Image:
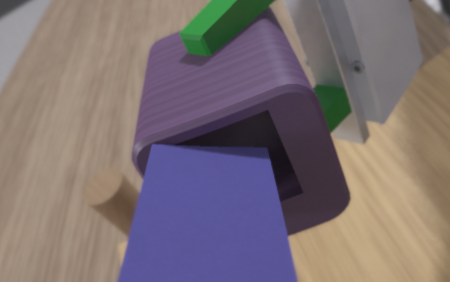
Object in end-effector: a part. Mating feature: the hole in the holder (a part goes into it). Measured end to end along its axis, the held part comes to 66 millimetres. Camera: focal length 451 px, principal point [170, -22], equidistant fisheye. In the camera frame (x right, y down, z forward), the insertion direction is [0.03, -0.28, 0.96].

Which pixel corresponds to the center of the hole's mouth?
[230, 175]
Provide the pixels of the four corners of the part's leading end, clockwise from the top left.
[152, 144], [266, 147], [256, 234], [152, 230]
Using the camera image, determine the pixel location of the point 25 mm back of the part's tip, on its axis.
[205, 271]
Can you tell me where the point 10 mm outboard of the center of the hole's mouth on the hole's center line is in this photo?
[234, 206]
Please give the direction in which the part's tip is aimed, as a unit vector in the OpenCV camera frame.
[0.08, -0.13, 0.99]
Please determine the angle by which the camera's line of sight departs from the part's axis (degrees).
34.9 degrees
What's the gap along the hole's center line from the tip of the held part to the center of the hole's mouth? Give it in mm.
2.9 mm
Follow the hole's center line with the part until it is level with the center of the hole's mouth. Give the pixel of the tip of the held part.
[206, 184]
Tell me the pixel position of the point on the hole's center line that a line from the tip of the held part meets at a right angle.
[231, 184]
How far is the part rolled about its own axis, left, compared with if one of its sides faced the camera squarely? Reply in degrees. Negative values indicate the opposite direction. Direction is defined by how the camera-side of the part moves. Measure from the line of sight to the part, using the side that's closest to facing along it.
-2.2
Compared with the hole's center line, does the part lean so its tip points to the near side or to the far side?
Far side
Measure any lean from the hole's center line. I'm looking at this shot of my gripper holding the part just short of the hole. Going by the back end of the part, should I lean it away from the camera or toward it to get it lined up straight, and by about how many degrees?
Away from the camera, 8.8°
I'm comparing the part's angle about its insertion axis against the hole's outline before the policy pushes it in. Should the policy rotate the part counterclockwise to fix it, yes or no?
Yes.
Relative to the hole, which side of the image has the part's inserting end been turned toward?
Right
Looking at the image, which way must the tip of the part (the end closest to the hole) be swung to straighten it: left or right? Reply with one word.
left
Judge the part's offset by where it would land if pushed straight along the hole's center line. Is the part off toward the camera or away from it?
away
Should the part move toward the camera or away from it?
toward
